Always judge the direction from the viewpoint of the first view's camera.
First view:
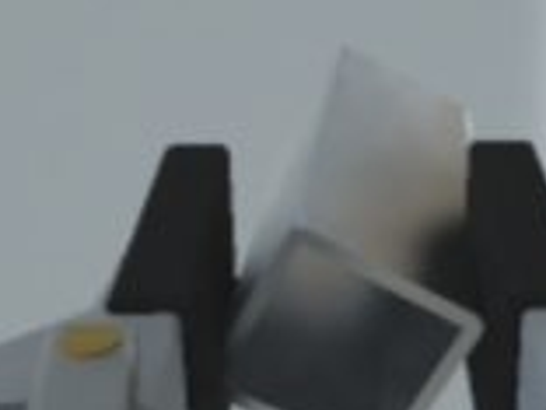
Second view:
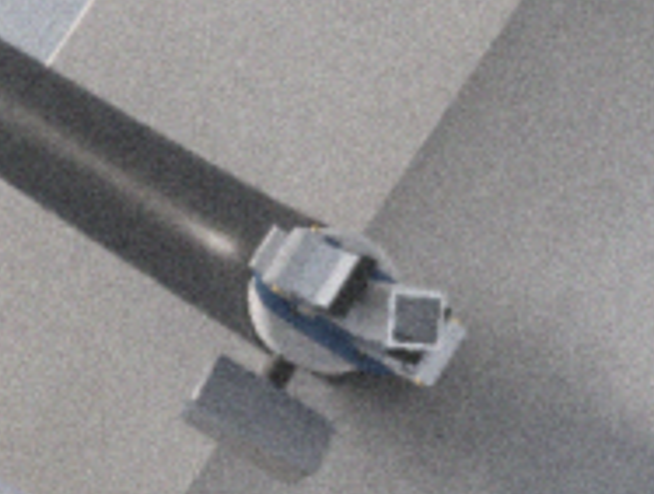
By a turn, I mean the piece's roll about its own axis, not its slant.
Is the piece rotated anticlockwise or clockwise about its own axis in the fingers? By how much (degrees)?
Clockwise, 29 deg
